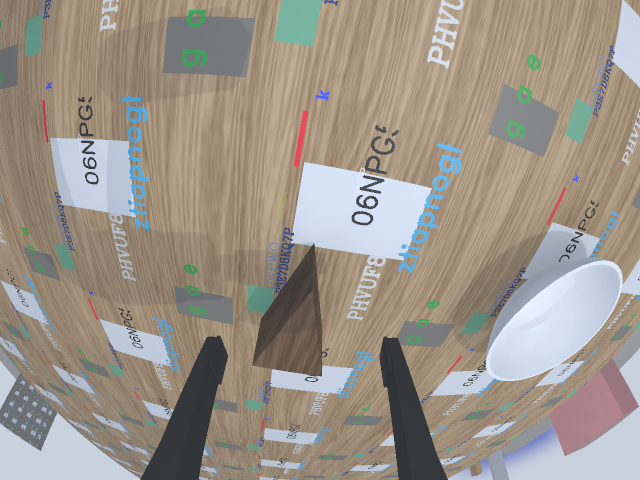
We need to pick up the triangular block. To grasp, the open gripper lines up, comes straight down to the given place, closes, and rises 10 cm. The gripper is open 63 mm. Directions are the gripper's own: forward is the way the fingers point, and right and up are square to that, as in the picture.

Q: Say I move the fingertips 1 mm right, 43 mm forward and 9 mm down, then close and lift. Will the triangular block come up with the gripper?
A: Yes.
